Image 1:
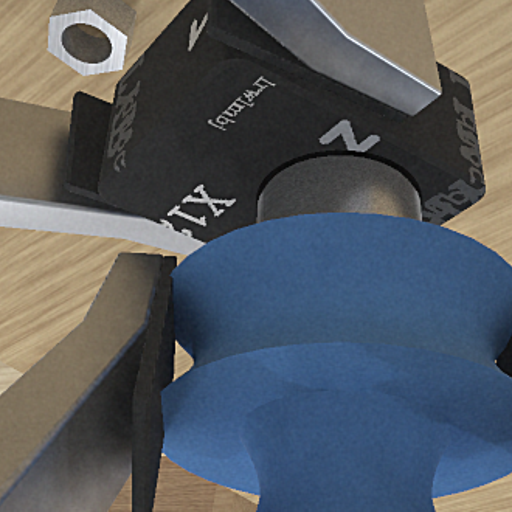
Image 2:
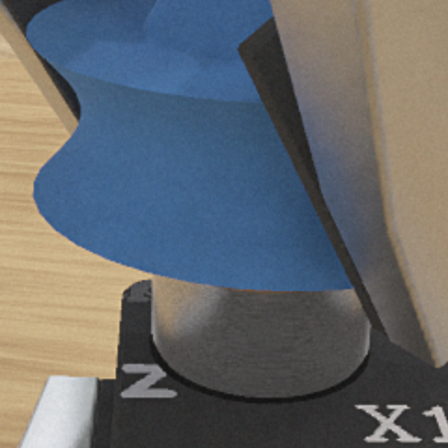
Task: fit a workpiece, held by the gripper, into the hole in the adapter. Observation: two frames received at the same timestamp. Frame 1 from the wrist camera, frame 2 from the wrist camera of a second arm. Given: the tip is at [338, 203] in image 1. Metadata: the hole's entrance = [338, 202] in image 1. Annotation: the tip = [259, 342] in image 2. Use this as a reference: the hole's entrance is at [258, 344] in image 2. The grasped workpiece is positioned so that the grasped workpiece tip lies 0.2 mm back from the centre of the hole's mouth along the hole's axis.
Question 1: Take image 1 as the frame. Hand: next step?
It's lined up and straight, so guide it straight in.
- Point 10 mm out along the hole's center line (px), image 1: [339, 253]
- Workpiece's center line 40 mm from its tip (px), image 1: [343, 438]
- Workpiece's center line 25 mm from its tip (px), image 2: [269, 153]
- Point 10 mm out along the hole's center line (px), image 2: [262, 271]
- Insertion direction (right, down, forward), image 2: [0.00, 0.91, 0.42]
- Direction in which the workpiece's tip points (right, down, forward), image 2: [0.00, 0.91, 0.42]
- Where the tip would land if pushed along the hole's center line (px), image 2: [259, 343]
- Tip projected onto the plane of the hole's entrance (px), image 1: [338, 202]
